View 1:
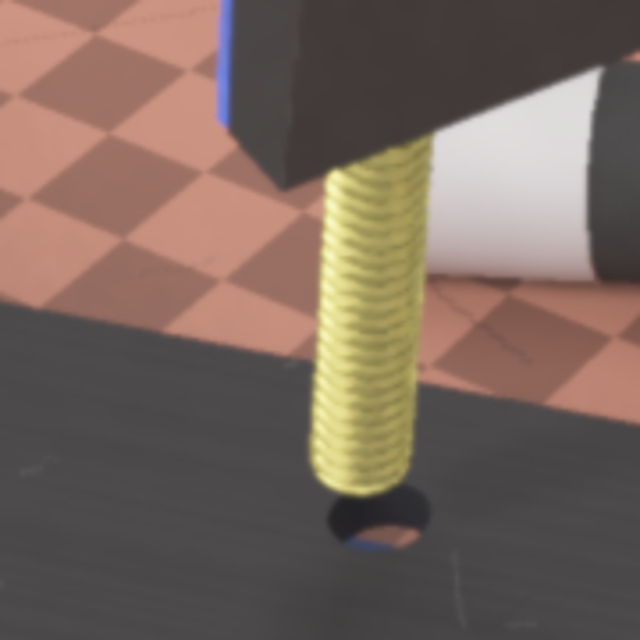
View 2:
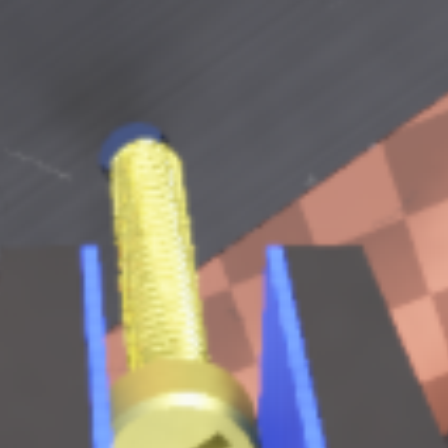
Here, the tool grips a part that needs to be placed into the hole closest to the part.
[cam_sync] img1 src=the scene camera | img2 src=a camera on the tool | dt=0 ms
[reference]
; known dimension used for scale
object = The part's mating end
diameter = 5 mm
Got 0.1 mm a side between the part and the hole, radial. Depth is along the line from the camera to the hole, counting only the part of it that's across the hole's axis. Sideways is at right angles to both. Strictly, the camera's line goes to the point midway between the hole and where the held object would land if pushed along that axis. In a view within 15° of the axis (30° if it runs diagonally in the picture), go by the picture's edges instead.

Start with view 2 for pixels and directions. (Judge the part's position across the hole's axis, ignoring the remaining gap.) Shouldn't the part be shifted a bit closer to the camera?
No
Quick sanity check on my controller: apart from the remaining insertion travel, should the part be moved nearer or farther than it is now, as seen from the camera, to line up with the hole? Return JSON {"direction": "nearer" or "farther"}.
{"direction": "farther"}
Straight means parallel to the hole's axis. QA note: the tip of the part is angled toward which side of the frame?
Right
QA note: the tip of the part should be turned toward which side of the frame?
Left
